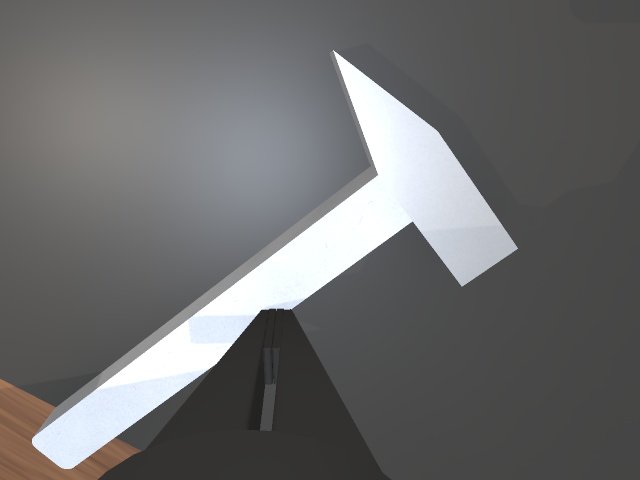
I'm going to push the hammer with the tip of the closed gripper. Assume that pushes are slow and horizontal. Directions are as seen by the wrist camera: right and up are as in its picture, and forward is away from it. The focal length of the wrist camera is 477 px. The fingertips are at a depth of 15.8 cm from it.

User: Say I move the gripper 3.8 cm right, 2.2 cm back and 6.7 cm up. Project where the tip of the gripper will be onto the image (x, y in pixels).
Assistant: [402, 103]

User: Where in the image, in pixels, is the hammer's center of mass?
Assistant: [397, 199]

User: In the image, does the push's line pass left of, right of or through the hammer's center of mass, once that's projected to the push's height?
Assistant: Left of it

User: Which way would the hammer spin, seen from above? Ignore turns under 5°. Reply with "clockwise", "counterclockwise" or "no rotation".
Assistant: clockwise
